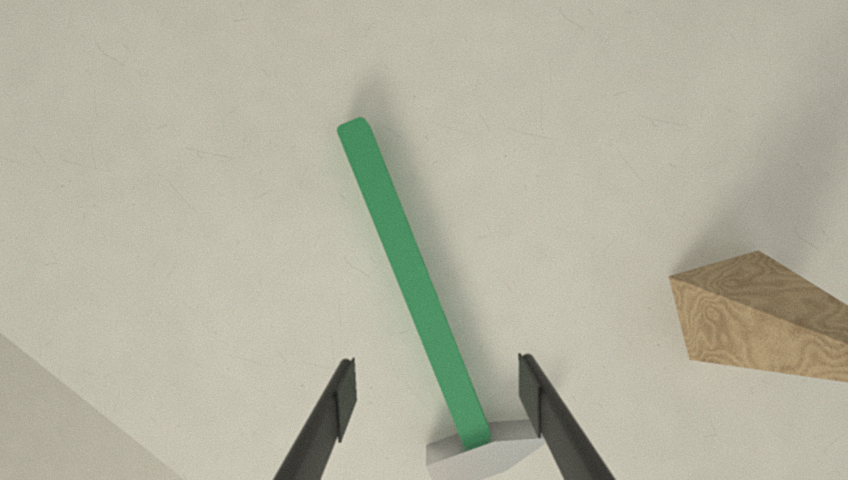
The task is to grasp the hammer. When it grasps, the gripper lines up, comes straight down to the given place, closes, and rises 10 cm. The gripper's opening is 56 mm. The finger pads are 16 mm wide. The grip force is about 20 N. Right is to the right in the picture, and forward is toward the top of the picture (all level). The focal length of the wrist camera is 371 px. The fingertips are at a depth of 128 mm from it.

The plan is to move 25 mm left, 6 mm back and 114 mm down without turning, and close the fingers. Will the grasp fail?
Yes.
